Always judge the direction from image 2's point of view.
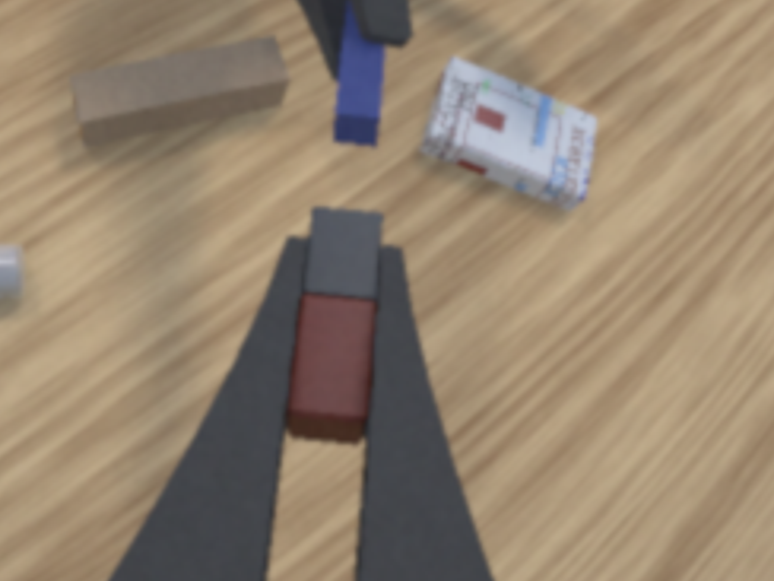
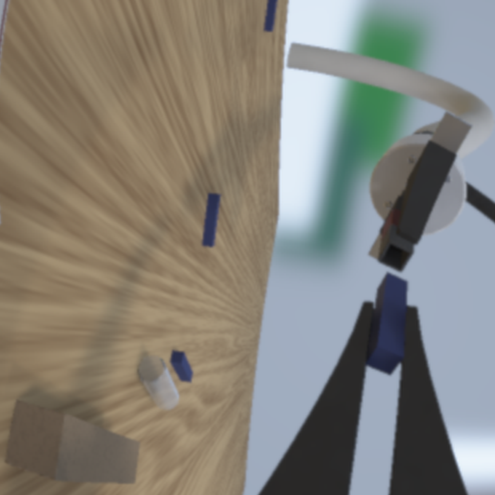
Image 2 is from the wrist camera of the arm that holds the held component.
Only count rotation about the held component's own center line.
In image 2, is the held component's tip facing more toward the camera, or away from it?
Away

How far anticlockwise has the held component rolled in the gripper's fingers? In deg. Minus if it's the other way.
-22
